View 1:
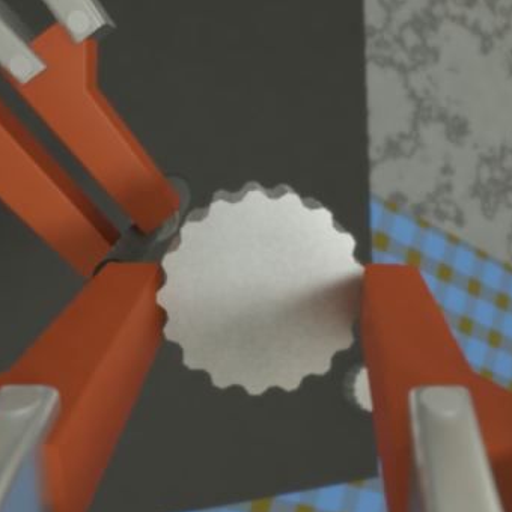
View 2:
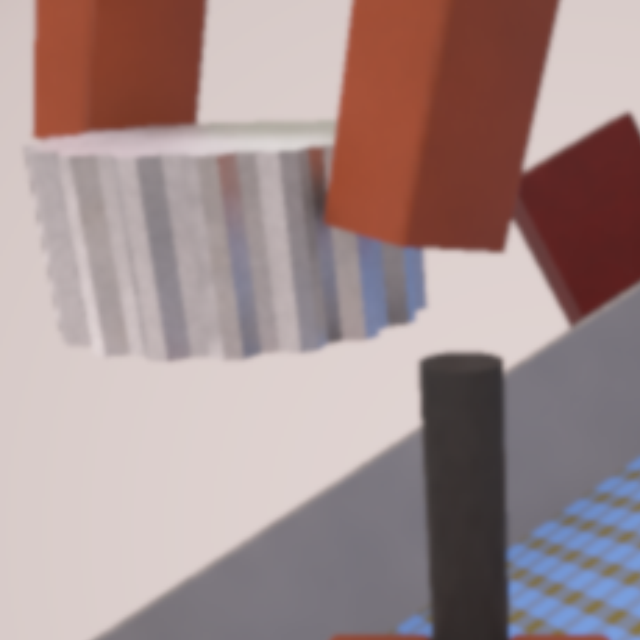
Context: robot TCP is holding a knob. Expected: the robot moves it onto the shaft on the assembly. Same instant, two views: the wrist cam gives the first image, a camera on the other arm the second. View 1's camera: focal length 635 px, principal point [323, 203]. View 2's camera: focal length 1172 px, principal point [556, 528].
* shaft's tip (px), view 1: [112, 277]
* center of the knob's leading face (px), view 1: [260, 271]
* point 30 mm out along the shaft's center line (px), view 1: [73, 333]
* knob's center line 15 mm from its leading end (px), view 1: [263, 291]
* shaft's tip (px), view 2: [461, 361]
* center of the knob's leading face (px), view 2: [248, 314]
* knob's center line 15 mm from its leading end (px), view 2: [228, 156]
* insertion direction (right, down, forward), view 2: [0.00, 0.93, 0.38]
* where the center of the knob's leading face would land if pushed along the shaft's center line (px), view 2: [249, 321]
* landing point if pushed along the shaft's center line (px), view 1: [260, 270]
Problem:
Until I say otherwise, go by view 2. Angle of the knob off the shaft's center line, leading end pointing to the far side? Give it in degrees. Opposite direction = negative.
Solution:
1
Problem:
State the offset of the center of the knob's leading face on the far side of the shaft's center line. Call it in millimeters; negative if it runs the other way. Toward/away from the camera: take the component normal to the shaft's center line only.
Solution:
20.5
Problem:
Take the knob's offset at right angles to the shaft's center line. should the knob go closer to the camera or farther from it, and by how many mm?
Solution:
closer to the camera, 20.5 mm
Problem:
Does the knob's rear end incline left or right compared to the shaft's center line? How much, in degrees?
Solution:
left, 1°
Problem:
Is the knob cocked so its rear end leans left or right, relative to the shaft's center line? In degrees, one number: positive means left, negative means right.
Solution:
1
